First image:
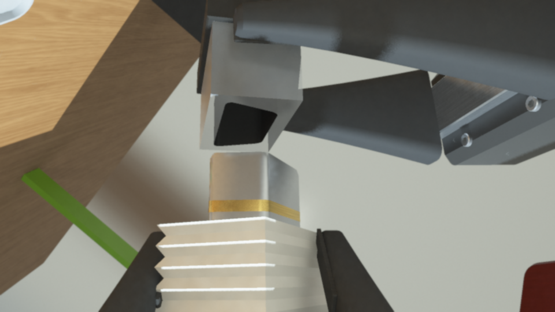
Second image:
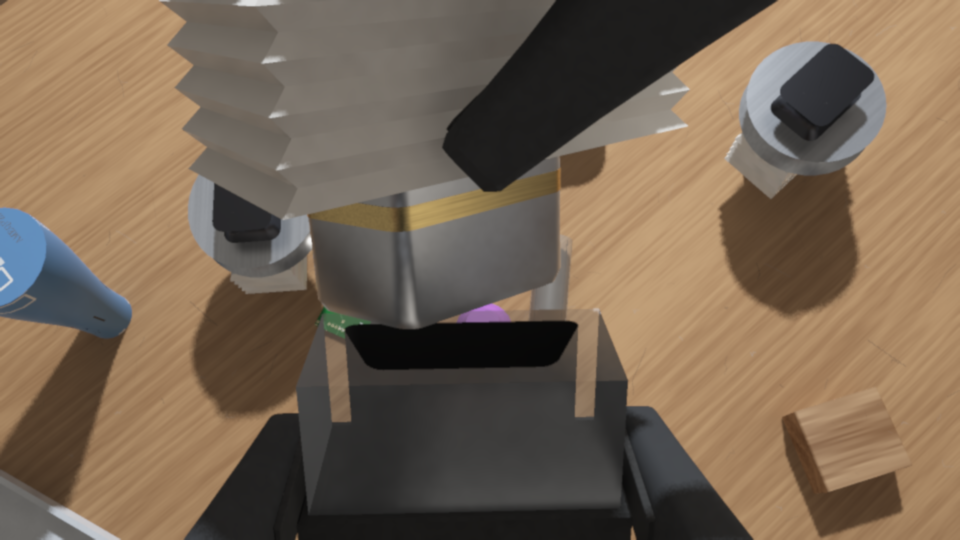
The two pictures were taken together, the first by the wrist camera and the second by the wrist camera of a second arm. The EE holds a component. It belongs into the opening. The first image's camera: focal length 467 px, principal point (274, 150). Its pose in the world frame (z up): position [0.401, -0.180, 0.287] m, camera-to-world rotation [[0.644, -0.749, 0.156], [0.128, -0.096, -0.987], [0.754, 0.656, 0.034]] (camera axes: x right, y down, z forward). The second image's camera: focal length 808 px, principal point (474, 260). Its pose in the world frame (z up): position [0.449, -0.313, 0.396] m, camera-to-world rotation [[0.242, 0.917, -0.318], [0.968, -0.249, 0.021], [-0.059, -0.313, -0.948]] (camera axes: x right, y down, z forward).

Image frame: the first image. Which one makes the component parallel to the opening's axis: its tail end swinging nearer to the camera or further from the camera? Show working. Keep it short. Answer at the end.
If it were straight, the component would be seen about 74° from end-on
It's seen about 76° from end-on
Its tail end leans 76 - 74 = 2° further from the camera, so its tip points nearer to the camera
Answer: nearer

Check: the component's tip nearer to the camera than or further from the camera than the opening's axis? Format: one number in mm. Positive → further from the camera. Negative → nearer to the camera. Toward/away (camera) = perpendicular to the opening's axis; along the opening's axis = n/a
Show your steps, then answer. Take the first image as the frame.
The first image: tip at (261, 164), opening at (244, 128)
The second image: tip at (458, 288), opening at (461, 344)
Let g be the gap along the axis, d the offset away from the first image's camera, and s the offset to the right in the first image
s ≈ 4.9 mm
In the first image it looks 10.6 mm out along the axis: 0.94 g + 0.35 d - 0.01 s = 10.6
In the second image it looks -0.3 mm across the axis (right is positive): -0.99 d + 0.17 s = -0.3
Solving: g = 10.9 mm, d = 1.1 mm
Answer: 1.1

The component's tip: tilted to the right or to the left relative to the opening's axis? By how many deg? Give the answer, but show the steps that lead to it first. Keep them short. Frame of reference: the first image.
Tip at (261, 164)
30 mm back along its center line: (262, 271)
If it were straight, that would be at (262, 271)
The difference has a component of 0.5 px to the left
At about 3.69 px/mm, that's 0.5 / 3.69 = 0.1 mm
Its tail end leans asin(0.1 / 30) = 0° that way
Answer: 0°

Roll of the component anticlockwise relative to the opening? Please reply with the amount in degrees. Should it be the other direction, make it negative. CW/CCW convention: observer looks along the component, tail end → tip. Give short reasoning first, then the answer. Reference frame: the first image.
Across its tip, its midline runs from (239, 167) to (283, 162)
Matched to the opening, that would run from (237, 163) to (284, 165)
So it's rolled about 35° anticlockwise
Answer: 35
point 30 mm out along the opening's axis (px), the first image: (244, 230)
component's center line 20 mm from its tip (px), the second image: (450, 143)
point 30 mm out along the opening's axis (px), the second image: (458, 141)
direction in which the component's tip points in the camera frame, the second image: [0.04, 0.93, 0.35]
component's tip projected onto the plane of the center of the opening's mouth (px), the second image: (460, 360)
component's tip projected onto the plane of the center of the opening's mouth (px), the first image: (261, 129)

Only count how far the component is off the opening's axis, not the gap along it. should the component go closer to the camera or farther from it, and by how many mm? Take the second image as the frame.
farther from the camera, 5.0 mm

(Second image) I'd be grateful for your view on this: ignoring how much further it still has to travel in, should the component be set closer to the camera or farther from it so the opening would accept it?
farther
